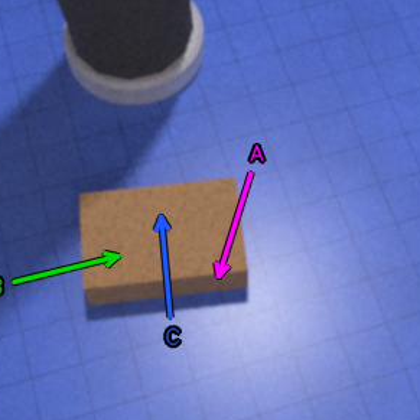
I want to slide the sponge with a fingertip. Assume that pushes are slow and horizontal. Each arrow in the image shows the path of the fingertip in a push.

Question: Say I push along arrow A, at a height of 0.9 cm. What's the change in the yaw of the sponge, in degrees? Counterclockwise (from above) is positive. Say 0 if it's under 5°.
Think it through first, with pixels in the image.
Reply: The push goes from [250, 173] to [218, 276].
In the image, it goes mostly down.
The center of mass is at [163, 240].
The push's line passes right of the center of mass.
Pushing down, right of the center of mass, turns it clockwise.
Answer: -42
